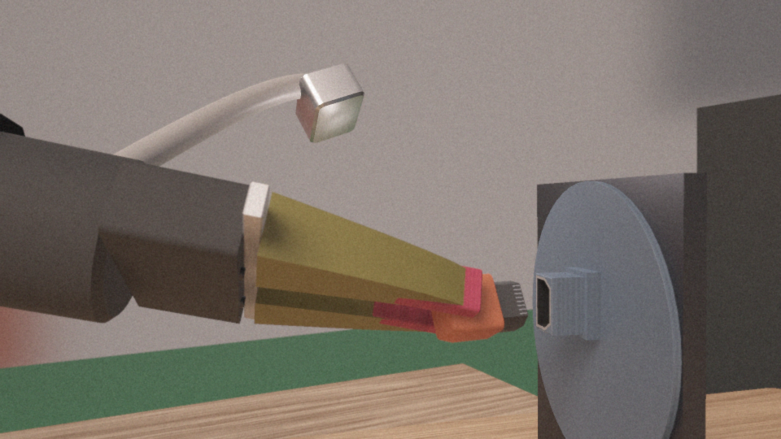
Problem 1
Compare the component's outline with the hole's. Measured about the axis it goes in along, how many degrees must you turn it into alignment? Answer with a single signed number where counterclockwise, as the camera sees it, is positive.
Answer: -27 degrees

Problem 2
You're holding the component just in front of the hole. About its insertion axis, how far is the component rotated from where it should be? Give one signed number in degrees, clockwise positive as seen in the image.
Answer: -27°

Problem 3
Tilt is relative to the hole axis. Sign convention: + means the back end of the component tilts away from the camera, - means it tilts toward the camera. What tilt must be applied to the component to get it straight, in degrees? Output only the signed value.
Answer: +13

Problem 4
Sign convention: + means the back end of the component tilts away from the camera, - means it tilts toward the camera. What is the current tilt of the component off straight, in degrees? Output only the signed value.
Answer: -13

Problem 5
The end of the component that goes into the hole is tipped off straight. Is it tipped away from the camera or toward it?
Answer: away

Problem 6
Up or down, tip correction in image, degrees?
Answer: Down 3°

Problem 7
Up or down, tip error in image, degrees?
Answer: Up 3°

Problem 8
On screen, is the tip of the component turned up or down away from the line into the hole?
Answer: up
